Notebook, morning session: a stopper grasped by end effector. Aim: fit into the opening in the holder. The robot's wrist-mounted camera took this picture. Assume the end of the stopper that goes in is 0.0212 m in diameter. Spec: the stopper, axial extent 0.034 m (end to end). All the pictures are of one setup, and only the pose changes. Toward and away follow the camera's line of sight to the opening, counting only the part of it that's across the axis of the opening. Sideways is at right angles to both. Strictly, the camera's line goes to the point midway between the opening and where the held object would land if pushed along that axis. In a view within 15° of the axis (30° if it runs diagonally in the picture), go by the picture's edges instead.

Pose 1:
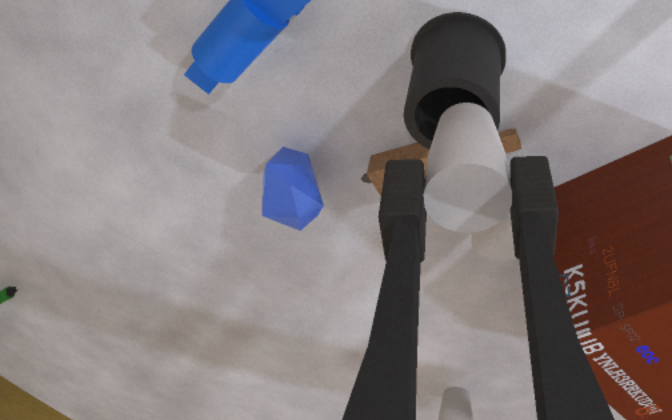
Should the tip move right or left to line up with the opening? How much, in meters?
left, 0.0044 m
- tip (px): (466, 126)
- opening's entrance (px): (451, 118)
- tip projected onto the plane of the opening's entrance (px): (466, 124)
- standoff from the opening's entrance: 0.0009 m

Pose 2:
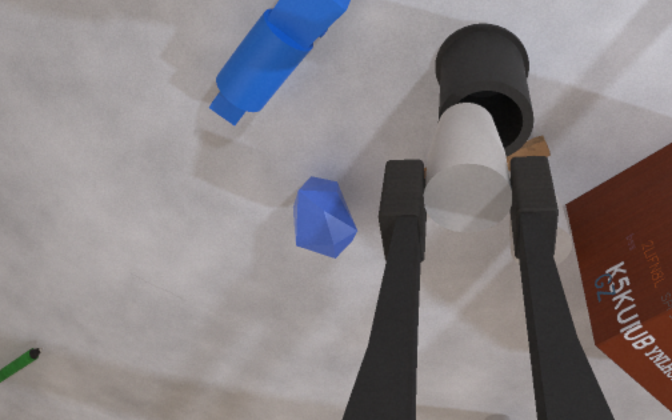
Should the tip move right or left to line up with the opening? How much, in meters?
right, 0.0060 m
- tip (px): (466, 126)
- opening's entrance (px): (486, 122)
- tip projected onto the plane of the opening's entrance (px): (466, 122)
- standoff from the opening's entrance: 0.0019 m

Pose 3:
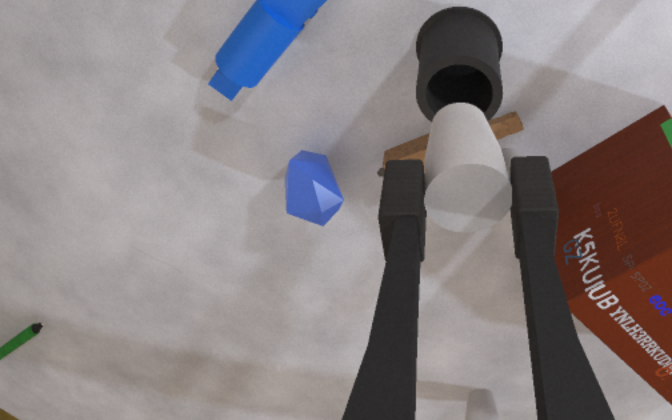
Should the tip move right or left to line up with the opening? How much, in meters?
right, 0.0001 m
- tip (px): (459, 126)
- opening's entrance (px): (459, 94)
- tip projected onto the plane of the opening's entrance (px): (459, 88)
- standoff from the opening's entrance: 0.0223 m

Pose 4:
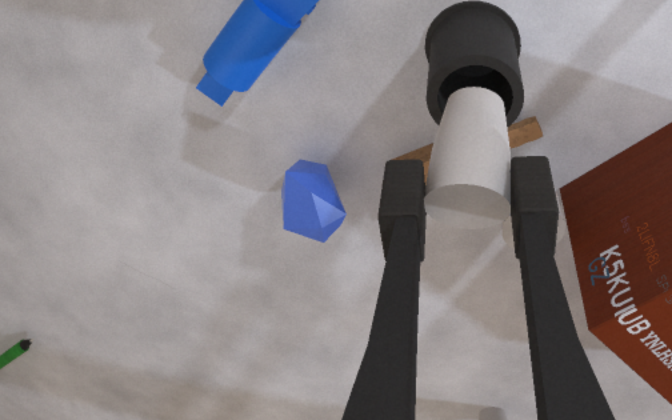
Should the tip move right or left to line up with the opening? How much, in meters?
0.0000 m
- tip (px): (475, 105)
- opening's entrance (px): (475, 98)
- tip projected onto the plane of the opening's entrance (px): (475, 98)
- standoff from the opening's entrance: 0.0041 m

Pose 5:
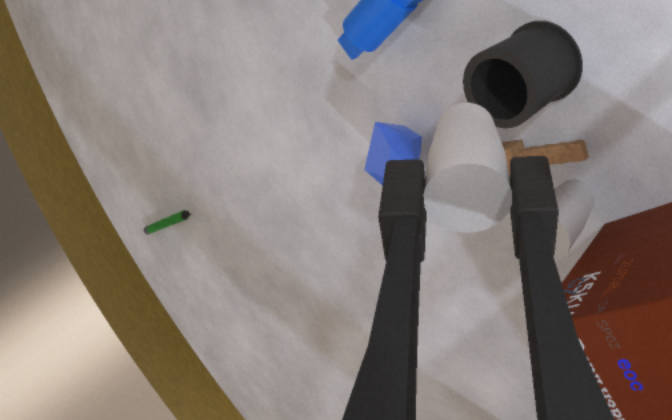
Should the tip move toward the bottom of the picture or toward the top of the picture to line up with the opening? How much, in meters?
up, 0.0042 m
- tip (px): (466, 126)
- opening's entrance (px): (498, 89)
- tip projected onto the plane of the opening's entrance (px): (515, 92)
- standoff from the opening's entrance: 0.0316 m

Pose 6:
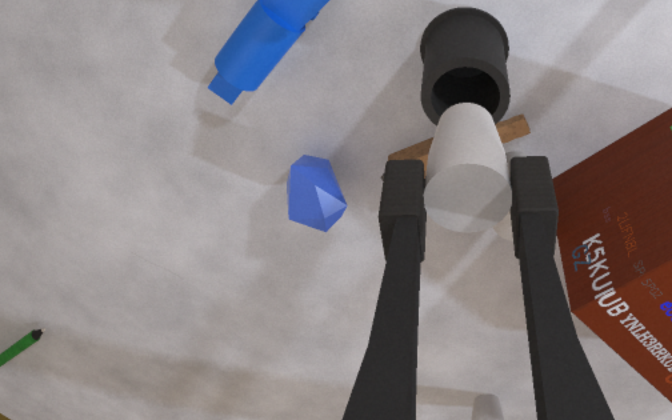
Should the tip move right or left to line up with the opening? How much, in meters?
0.0000 m
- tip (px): (466, 126)
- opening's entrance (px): (465, 97)
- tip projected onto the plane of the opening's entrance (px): (465, 97)
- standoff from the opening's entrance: 0.0169 m

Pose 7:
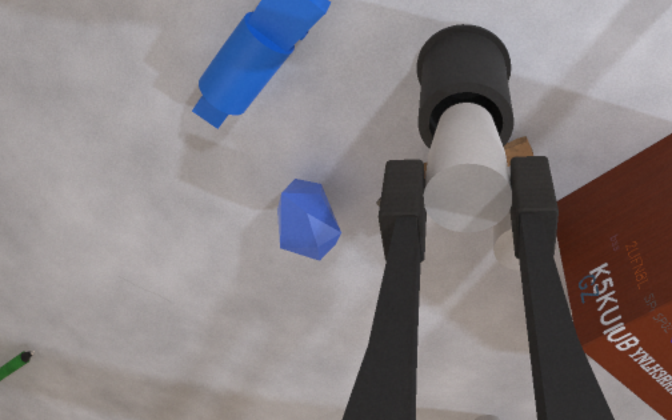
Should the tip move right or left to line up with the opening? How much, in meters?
0.0000 m
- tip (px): (466, 126)
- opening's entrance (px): (466, 124)
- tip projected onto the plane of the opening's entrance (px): (466, 124)
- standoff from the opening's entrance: 0.0012 m

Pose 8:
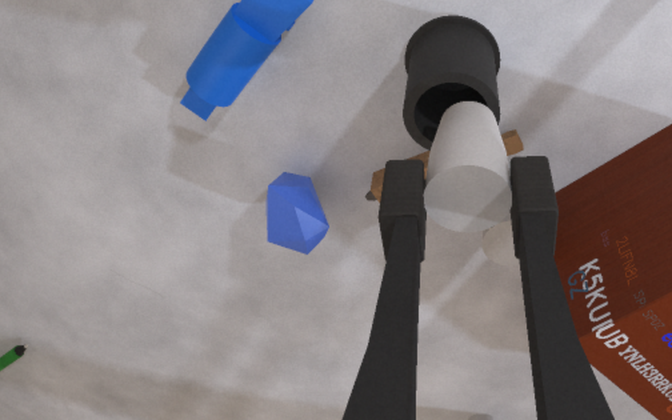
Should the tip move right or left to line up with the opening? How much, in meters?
left, 0.0049 m
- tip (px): (468, 124)
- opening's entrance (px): (451, 115)
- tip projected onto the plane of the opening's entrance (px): (468, 123)
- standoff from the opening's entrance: 0.0004 m
